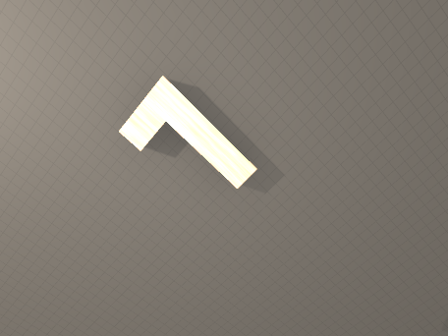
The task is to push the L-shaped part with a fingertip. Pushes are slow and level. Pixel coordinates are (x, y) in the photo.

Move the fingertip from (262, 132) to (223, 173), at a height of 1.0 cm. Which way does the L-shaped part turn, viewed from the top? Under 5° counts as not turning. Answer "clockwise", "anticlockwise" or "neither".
clockwise
